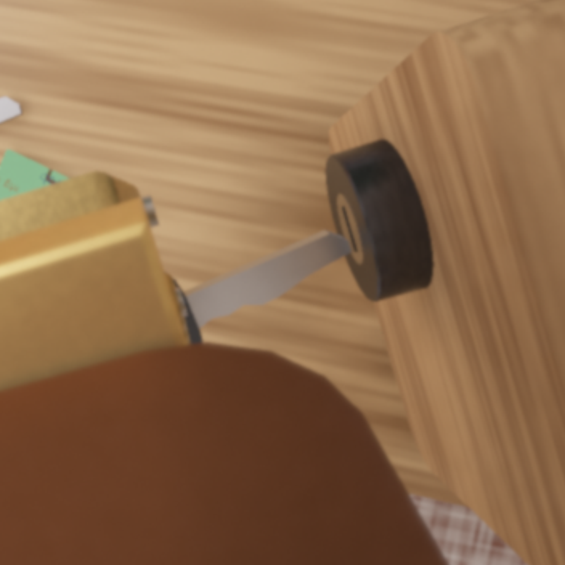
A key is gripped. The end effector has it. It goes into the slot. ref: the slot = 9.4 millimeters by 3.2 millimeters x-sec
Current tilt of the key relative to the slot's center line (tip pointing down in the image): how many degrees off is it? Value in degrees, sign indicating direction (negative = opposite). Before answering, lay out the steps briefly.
Tip at (347, 244)
30 mm back along its center line: (208, 304)
If it were straight, that would be at (201, 286)
The difference has a component of 19.4 px down in the image
At about 4.93 px/mm, that's 19.4 / 4.93 = 3.9 mm
Its back end leans asin(3.9 / 30) = 7° that way, so its tip points up in the image
Answer: -7
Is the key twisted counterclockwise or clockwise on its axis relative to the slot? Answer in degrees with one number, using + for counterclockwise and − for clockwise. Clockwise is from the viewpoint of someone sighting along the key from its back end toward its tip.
-23
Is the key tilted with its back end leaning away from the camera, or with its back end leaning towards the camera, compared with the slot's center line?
towards
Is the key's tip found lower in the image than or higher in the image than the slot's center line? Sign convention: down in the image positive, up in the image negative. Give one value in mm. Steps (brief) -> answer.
Tip at (347, 244), slot at (349, 228)
Gap along the axis ≈ 1.4 mm
Pushed straight in, it lands at (354, 242)
Its miss has a component of 14.2 px down in the image
Scale that way ≈ 5.04 px/mm
Offset = 14.2 / 5.04 = 2.8 mm
Answer: 2.8
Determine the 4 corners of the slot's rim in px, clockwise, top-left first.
(341, 206), (344, 205), (358, 251), (354, 251)
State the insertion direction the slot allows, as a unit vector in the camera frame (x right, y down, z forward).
[0.95, -0.28, -0.15]
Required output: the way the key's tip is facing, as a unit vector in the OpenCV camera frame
[0.91, -0.40, -0.07]
